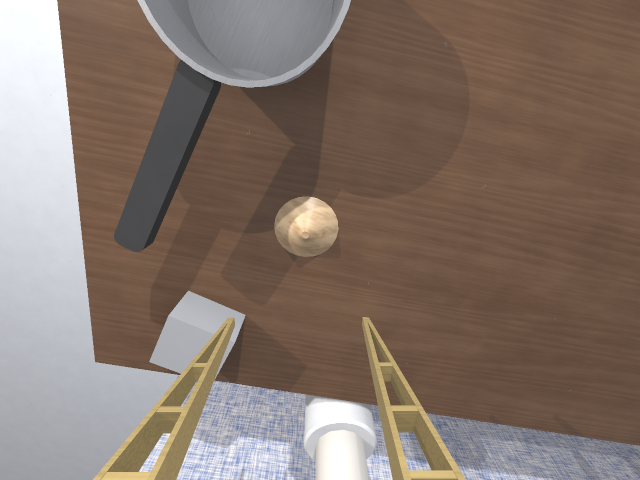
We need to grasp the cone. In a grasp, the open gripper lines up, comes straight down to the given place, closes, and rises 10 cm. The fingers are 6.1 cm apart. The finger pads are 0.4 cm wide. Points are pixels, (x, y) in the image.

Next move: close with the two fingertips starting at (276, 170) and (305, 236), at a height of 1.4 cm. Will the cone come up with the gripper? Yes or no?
No
